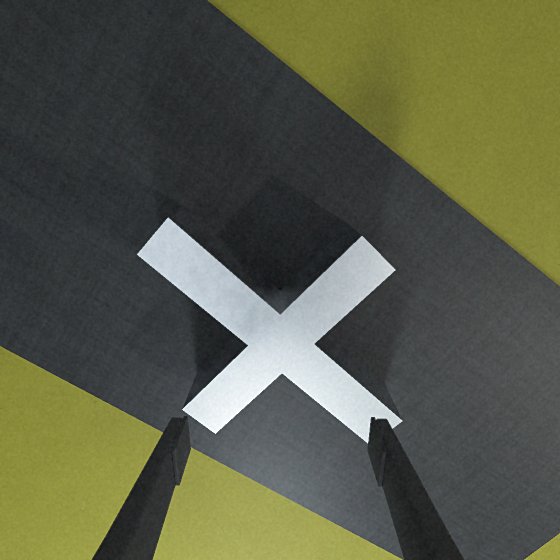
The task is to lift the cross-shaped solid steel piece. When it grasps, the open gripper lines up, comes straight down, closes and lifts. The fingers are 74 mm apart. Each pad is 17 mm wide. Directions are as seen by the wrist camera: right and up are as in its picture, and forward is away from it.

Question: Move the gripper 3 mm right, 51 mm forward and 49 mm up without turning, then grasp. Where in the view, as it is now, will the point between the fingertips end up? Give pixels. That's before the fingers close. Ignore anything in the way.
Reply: (285, 306)

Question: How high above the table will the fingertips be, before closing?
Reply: 14 mm

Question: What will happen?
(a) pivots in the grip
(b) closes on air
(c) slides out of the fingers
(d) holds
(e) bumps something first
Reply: e

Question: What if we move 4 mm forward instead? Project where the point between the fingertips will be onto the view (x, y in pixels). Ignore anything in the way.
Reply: (279, 429)

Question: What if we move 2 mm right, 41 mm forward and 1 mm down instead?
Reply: (283, 399)
